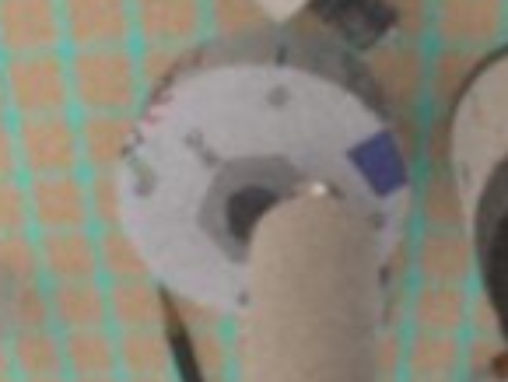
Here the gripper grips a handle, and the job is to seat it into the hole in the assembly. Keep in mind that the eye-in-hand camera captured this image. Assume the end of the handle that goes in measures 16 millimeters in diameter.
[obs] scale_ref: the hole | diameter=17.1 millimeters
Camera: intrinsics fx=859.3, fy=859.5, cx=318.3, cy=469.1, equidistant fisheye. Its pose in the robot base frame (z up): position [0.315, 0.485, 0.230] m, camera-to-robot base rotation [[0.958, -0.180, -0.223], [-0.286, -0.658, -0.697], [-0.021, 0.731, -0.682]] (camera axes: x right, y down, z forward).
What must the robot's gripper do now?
Shift the handle 14.6 mm to the left and 5.9 mm further from the camera. Then push it straight in.
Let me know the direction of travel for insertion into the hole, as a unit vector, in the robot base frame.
[0.00, 0.00, -1.00]
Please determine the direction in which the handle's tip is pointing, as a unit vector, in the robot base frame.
[-0.02, -0.02, -1.00]
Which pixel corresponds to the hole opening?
(257, 217)
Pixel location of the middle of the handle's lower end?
(316, 205)
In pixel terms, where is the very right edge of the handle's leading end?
(344, 208)
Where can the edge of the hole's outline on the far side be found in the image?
(254, 245)
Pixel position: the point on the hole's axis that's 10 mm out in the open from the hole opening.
(253, 237)
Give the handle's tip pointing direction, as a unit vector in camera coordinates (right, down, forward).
[0.01, -0.72, 0.70]
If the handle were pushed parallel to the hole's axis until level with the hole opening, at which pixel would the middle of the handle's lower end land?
(316, 202)
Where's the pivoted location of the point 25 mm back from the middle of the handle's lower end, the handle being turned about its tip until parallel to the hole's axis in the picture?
(313, 259)
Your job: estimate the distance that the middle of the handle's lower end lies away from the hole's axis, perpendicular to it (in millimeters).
15.8
